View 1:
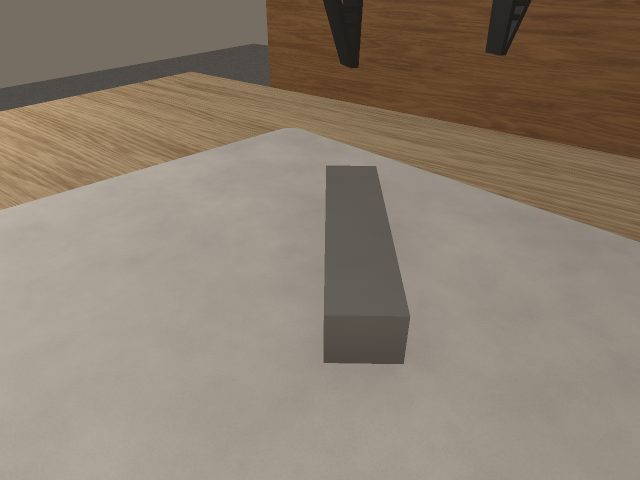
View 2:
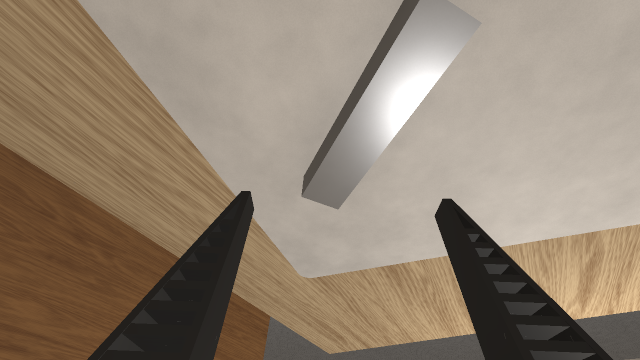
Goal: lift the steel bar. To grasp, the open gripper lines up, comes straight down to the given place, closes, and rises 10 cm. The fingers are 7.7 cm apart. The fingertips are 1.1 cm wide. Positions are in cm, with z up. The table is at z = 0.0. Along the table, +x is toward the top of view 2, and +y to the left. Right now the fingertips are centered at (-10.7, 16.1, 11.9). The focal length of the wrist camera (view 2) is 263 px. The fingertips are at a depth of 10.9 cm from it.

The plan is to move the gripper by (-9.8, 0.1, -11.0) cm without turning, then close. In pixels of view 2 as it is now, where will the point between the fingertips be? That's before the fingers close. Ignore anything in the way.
(332, 192)

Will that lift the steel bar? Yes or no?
No

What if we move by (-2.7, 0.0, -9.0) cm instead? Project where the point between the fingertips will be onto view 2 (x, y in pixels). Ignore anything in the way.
(337, 141)

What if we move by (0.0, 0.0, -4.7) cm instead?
(341, 142)

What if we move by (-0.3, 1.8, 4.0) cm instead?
(293, 303)

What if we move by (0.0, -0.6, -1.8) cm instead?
(355, 175)

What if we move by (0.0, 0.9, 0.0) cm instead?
(322, 203)

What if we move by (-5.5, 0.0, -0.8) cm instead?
(338, 260)

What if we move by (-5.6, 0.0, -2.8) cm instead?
(337, 232)

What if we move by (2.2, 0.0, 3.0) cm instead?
(354, 226)
